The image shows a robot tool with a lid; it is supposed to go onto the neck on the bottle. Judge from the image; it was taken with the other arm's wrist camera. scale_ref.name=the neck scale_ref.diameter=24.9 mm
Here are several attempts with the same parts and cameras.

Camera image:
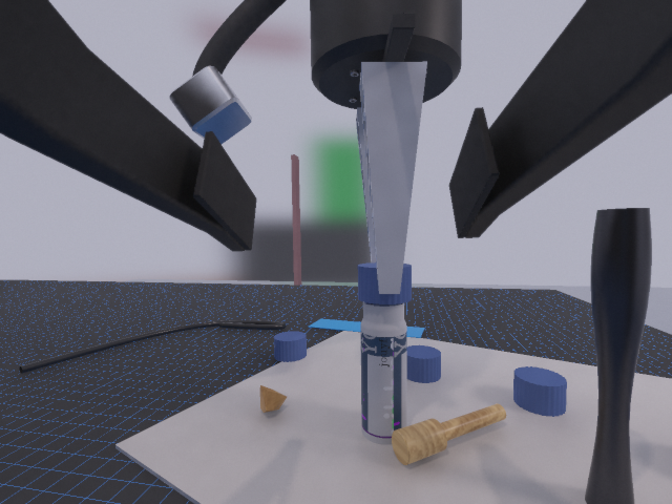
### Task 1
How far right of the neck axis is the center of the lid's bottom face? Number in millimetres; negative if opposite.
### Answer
1
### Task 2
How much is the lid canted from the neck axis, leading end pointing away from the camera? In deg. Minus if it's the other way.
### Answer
0
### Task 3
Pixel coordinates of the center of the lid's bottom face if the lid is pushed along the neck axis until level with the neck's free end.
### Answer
[384, 301]

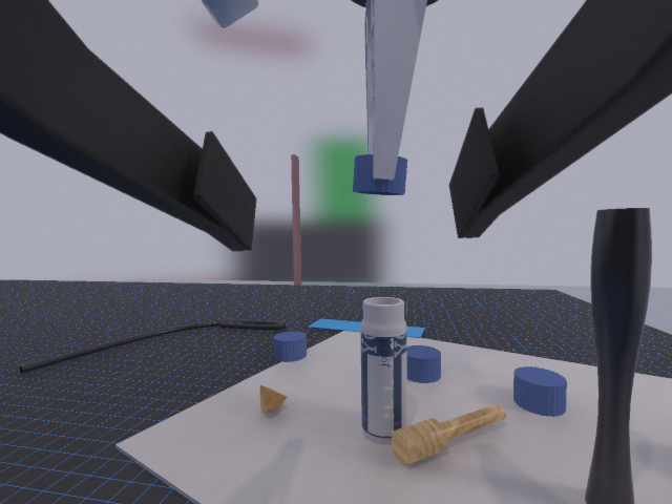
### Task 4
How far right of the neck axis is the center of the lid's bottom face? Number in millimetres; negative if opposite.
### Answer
-3
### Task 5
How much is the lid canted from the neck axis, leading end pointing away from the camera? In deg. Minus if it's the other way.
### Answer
3
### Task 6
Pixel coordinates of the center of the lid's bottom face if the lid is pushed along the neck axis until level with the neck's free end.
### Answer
[379, 298]

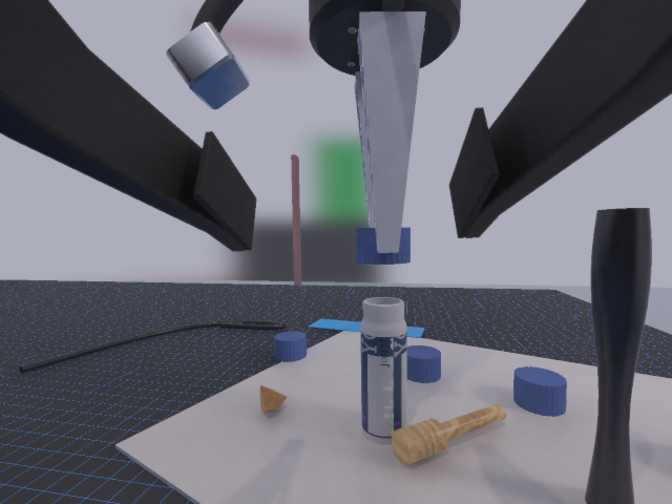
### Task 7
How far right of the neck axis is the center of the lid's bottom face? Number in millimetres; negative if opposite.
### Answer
0
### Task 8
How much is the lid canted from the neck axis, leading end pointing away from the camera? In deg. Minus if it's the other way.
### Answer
0
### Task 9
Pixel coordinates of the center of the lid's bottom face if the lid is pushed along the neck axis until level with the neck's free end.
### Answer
[383, 301]

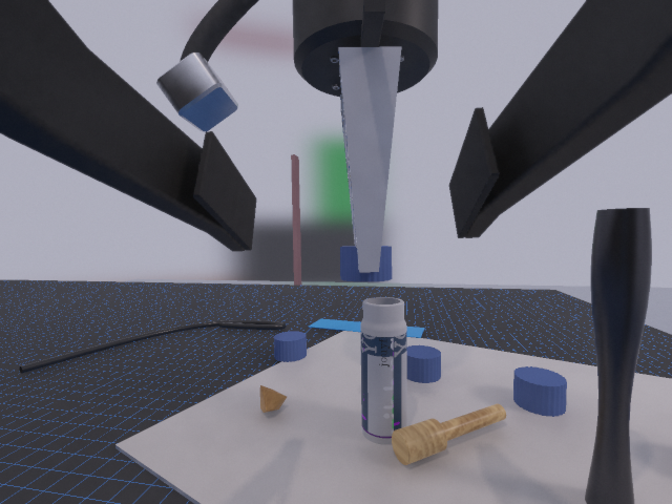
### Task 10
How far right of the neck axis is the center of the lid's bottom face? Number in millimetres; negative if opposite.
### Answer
-11
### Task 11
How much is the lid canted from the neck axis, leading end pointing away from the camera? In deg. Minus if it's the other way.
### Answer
-2
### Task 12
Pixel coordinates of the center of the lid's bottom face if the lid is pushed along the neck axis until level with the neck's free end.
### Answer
[366, 298]

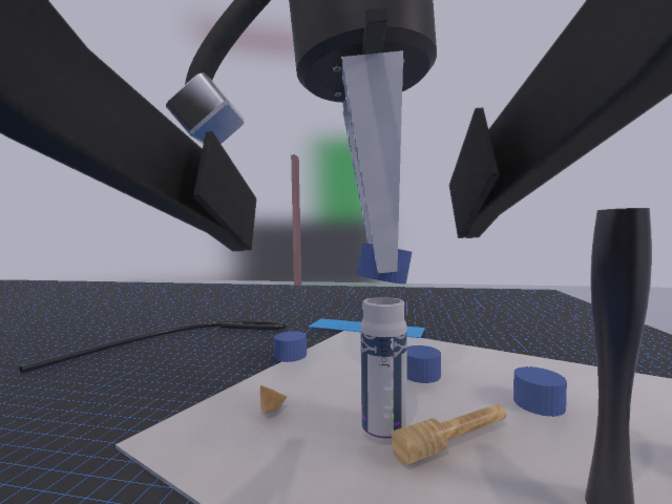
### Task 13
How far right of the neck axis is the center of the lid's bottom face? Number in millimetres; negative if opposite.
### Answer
-1
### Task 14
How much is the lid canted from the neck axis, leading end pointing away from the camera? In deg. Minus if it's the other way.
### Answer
-3
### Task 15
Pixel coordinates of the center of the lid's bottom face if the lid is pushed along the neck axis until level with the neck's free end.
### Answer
[381, 297]

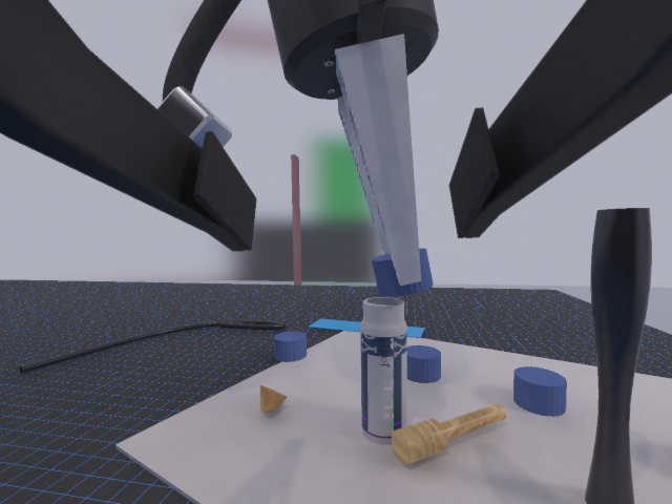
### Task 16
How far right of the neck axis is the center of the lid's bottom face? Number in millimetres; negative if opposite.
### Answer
13
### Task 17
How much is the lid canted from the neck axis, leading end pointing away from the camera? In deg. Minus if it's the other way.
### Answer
4
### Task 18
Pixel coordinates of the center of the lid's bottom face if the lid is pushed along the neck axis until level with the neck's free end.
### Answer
[405, 302]

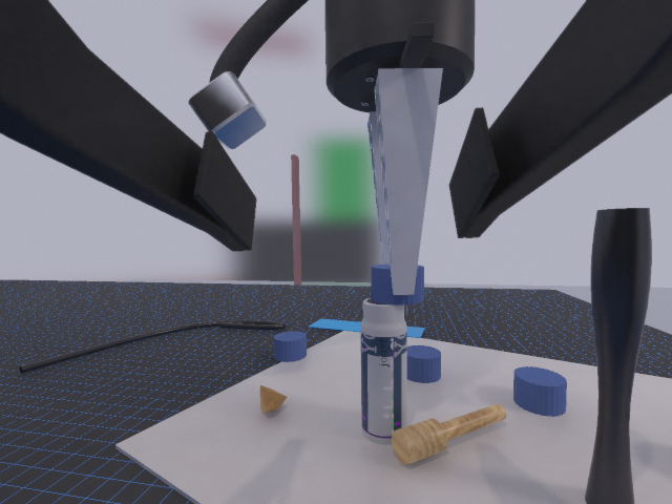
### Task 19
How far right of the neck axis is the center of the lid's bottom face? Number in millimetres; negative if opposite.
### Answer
8
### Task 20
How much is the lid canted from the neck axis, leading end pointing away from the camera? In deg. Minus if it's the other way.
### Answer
0
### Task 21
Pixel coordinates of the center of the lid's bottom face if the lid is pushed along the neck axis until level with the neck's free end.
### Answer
[397, 299]
